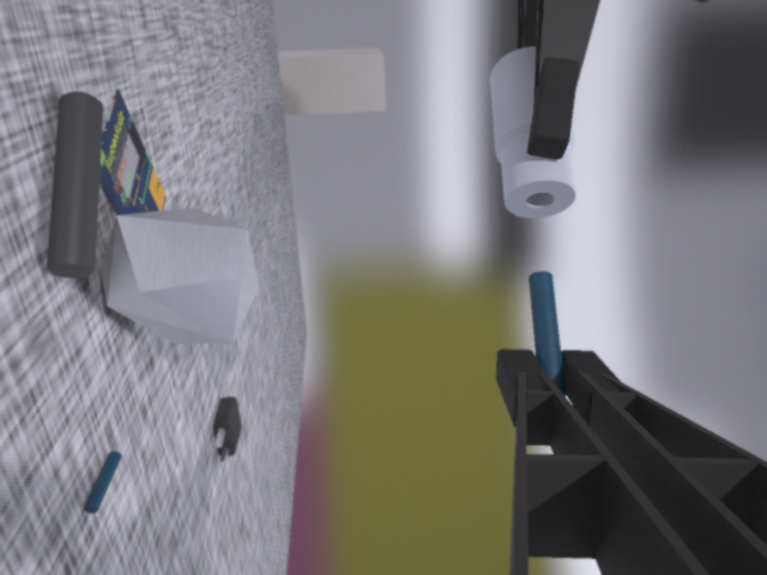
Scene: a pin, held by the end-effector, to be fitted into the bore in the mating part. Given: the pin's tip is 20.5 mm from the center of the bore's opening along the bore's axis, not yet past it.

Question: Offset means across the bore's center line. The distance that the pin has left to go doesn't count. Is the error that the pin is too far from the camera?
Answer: Yes
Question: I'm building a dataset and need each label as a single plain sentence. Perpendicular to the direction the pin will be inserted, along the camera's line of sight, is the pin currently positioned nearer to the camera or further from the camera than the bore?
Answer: It is positioned further from the camera.
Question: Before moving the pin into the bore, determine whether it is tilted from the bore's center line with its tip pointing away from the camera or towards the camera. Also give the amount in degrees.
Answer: 0°
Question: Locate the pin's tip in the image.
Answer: (540, 275)
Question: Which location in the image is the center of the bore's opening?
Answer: (540, 200)
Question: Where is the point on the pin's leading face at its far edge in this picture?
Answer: (540, 280)
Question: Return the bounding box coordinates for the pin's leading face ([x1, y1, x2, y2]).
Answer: [528, 270, 552, 280]
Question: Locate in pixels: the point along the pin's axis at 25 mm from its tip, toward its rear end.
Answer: (549, 362)
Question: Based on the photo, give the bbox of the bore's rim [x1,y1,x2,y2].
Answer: [526, 192, 554, 207]
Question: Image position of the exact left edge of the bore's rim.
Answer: (526, 202)
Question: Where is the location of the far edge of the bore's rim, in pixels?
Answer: (541, 207)
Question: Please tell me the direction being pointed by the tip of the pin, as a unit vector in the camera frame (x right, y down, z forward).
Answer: [0.03, -0.90, 0.43]
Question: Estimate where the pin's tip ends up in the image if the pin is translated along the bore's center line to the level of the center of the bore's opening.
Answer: (533, 212)
